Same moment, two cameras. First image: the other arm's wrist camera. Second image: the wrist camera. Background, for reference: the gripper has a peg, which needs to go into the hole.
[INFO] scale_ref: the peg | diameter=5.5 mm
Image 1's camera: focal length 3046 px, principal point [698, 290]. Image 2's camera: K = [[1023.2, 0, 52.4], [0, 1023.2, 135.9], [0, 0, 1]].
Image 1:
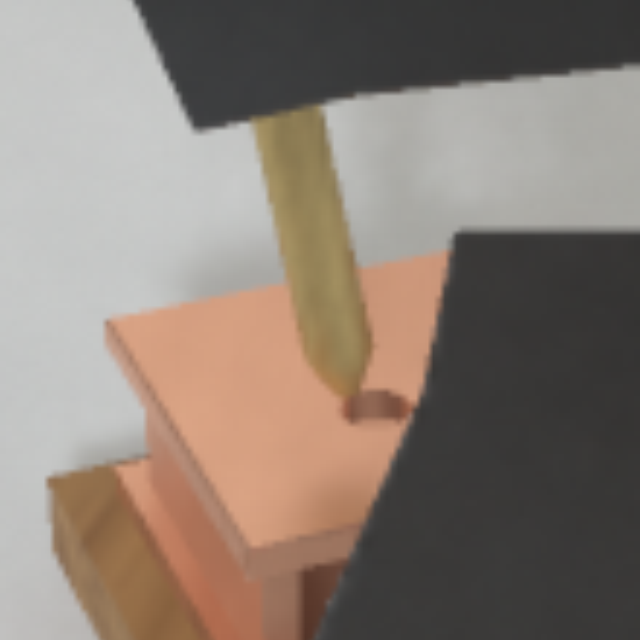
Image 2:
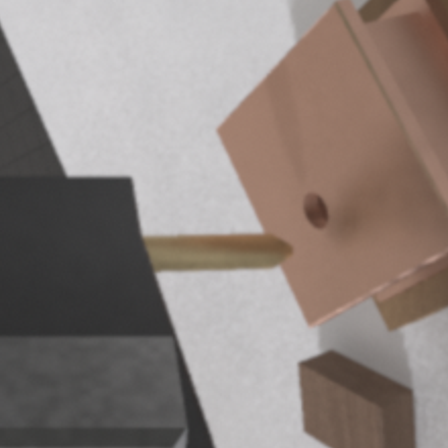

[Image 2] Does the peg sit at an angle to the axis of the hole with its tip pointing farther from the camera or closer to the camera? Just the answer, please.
closer

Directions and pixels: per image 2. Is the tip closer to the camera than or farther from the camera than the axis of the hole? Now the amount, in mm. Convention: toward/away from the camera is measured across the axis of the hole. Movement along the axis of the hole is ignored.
3 mm farther

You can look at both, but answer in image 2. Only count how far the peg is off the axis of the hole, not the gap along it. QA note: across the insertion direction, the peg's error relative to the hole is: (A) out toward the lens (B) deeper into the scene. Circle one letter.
B

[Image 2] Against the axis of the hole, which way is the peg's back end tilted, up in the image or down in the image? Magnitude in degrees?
15° up

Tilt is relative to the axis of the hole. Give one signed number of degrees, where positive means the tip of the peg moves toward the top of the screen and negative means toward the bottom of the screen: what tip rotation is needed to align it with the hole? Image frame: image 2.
15
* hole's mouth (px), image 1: [375, 408]
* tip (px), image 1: [348, 393]
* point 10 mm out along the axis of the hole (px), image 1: [373, 300]
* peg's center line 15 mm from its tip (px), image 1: [307, 209]
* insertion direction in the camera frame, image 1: [-0.04, 0.86, 0.50]
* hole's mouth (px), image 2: [315, 210]
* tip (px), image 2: [290, 250]
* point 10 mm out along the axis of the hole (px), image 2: [262, 227]
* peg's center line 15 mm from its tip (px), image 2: [197, 252]
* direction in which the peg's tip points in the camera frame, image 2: [0.98, 0.00, 0.21]
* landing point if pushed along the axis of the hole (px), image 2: [315, 242]
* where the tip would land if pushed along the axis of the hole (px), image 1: [349, 443]
